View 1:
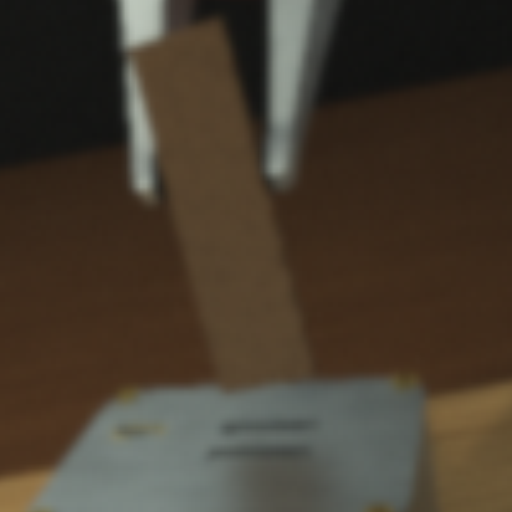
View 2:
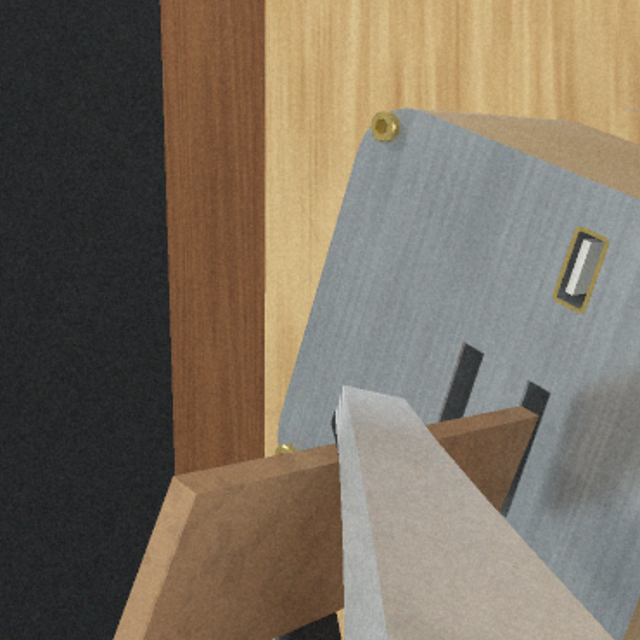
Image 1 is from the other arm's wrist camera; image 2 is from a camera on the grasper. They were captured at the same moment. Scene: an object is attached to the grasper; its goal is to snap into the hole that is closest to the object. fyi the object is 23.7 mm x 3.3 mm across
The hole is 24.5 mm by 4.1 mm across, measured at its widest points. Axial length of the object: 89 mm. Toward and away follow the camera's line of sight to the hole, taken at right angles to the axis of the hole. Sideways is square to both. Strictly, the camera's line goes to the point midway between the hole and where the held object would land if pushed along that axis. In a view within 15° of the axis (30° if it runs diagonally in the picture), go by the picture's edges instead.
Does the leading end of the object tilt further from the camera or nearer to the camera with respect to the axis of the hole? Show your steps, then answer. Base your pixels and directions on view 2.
If it were straight, the object would be seen about 35° from end-on
It's seen about 25° from end-on
Its rear end leans 35 - 25 = 10° nearer to the camera, so its leading end points further from the camera
So: further

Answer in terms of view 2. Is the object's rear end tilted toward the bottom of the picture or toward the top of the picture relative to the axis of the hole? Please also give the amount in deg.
0 degrees

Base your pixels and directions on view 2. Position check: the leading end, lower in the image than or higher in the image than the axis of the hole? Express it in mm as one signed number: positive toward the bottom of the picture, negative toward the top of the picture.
3.1

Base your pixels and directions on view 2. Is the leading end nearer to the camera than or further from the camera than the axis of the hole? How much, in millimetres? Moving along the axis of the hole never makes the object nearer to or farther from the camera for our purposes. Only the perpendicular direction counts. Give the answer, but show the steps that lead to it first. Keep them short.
View 2: leading end at (503,475), hole at (516,450)
View 1: leading end at (269,384), hole at (270,425)
Let g be the gap along the axis, d the offset away from view 2's camera, and s the offset downward in view 2
s ≈ 3.1 mm
In view 2 it looks 3.4 mm out along the axis: 0.56 g + 0.83 d - 0.01 s = 3.4
In view 1 it looks 10.0 mm out along the axis: 0.91 g - 0.34 d + 0.22 s = 10.0
Solving: g = 9.4 mm, d = -2.2 mm
So: nearer, 2.2 mm

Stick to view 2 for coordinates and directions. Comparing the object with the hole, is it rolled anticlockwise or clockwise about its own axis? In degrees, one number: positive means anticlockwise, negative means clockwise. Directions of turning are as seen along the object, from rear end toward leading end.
0
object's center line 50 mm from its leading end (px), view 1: (216,188)
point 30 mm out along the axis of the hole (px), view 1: (252,311)
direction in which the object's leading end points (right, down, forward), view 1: [0.27, 0.96, 0.10]
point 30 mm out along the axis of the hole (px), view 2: (410,484)
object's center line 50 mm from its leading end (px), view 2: (346,527)
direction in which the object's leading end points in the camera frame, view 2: [0.63, 0.13, 0.77]
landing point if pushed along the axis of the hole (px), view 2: (534,465)
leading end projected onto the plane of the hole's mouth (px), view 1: (275,419)

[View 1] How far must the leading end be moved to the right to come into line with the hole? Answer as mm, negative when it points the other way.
-1.4

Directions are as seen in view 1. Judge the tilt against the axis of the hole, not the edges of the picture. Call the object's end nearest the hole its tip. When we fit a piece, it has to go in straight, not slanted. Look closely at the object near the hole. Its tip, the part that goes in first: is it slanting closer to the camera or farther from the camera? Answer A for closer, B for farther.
A

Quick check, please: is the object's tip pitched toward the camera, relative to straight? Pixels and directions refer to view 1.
Yes
